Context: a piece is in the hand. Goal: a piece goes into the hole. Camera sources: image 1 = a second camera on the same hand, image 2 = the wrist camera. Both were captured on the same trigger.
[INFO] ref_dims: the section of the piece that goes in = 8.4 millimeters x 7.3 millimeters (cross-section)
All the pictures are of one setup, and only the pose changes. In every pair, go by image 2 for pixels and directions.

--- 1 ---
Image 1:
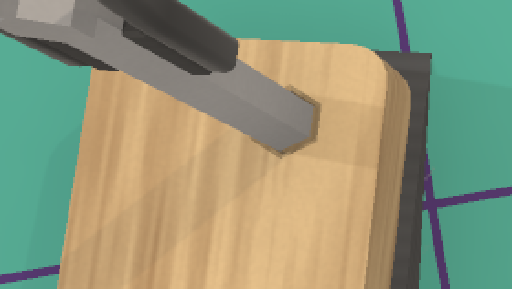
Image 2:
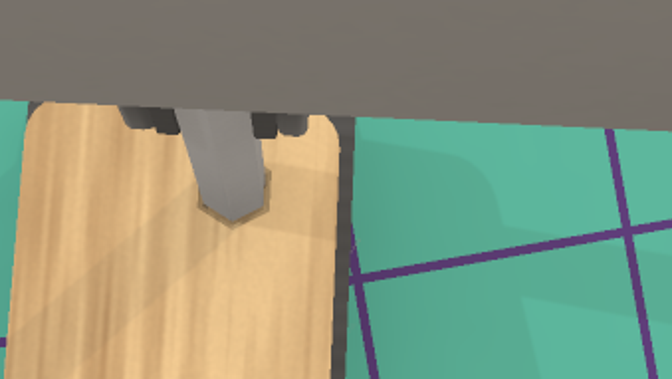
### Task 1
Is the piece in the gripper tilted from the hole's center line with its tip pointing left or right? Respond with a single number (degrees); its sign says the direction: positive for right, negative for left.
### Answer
0
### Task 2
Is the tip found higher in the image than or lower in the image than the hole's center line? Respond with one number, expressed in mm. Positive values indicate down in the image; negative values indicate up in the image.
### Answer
0.0
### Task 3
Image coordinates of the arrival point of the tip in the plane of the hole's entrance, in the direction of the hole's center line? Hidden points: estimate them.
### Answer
[234, 189]

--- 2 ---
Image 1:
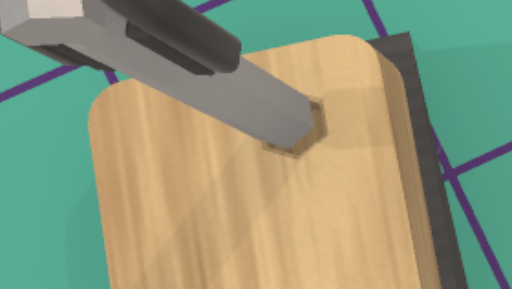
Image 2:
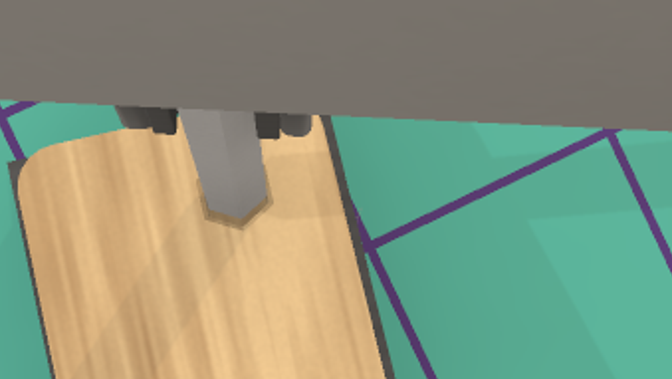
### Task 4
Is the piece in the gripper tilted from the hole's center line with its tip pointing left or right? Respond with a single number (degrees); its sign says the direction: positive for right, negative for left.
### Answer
0
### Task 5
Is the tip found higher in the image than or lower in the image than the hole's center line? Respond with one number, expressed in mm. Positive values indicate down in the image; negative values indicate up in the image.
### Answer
0.0
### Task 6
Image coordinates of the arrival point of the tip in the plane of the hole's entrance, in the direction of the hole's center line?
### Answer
[235, 192]

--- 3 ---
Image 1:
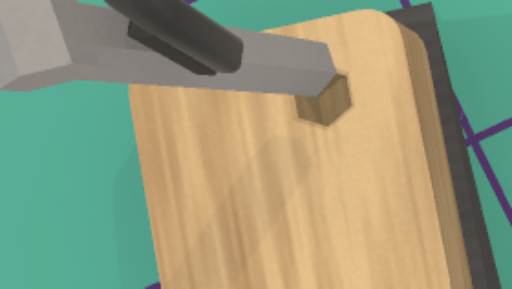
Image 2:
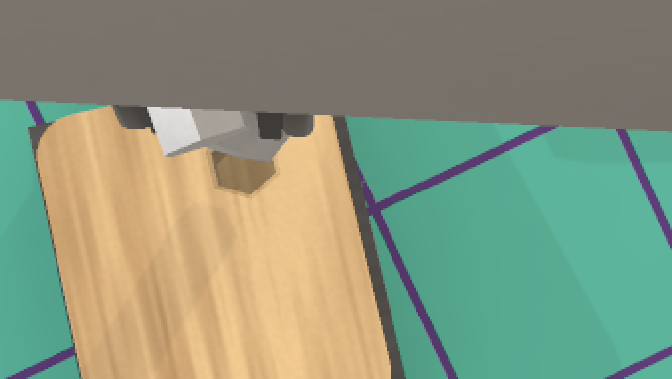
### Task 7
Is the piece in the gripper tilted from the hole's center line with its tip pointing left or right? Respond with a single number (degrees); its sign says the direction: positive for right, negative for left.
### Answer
2
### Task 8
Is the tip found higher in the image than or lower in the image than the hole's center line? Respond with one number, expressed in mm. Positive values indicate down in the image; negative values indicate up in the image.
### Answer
-2.2
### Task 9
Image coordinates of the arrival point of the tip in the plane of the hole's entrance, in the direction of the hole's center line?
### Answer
[262, 145]

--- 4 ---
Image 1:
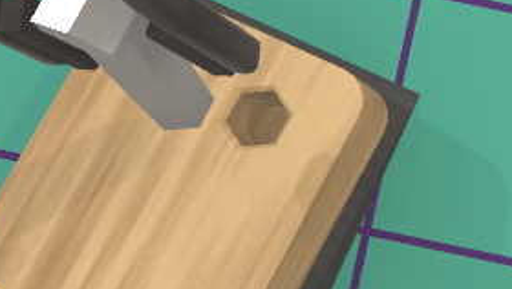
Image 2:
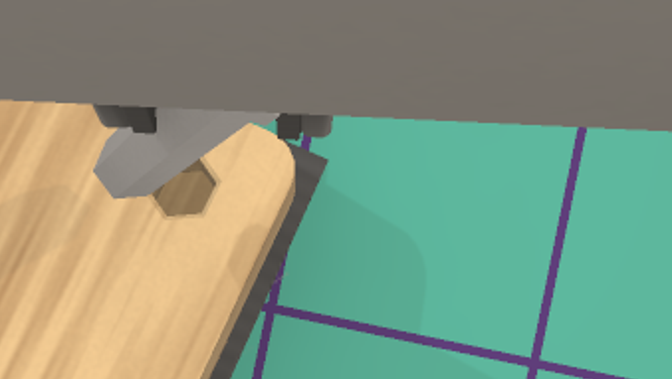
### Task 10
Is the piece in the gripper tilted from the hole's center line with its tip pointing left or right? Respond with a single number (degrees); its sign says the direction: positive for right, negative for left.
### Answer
-18
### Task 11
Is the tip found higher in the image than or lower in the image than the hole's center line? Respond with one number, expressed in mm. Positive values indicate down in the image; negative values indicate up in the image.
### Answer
0.1
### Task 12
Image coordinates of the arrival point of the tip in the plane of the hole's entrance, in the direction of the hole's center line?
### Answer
[135, 185]

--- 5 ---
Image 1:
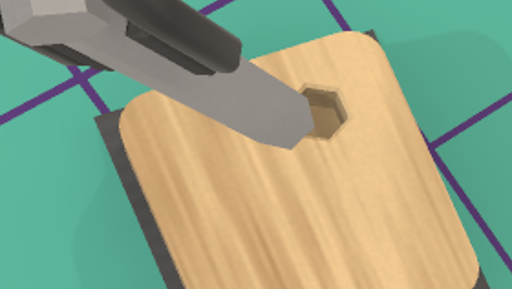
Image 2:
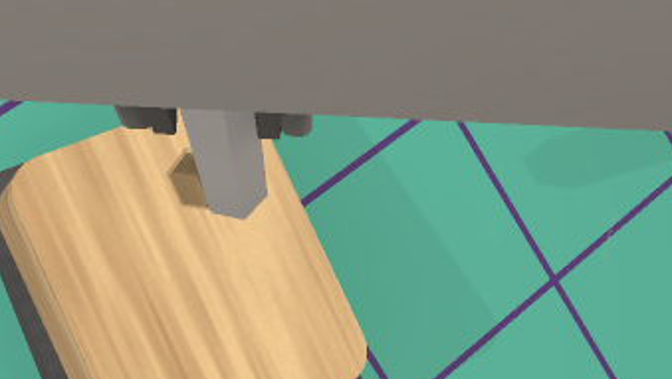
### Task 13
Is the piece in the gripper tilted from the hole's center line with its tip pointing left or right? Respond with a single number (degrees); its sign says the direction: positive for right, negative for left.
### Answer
21
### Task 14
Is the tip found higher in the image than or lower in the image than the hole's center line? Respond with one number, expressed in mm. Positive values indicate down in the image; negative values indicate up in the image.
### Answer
10.0
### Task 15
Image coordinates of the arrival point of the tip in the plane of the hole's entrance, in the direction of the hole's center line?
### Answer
[169, 243]
